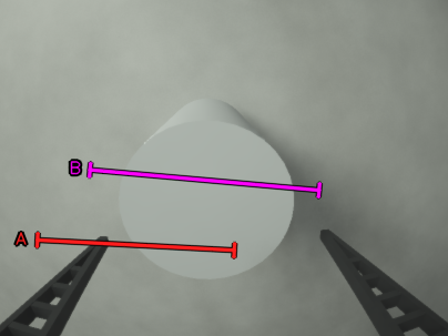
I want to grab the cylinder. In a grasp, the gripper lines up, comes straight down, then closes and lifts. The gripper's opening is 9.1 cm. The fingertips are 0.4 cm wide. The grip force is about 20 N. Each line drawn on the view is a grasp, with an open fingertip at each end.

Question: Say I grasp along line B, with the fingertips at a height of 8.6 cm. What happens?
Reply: It's held firmly, and lifts cleanly.
